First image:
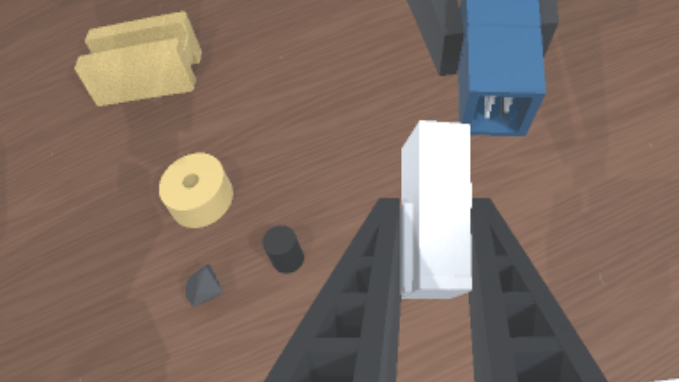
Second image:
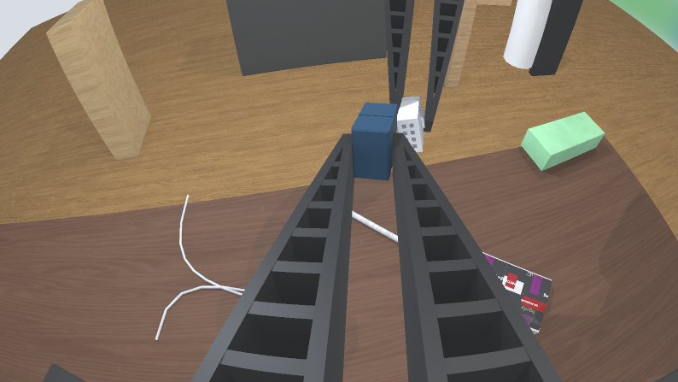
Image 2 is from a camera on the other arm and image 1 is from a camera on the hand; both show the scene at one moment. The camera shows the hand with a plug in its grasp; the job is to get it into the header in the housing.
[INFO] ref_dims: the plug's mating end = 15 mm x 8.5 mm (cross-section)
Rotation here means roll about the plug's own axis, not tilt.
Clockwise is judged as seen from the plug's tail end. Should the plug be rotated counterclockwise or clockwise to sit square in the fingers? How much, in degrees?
13.8 deg counterclockwise
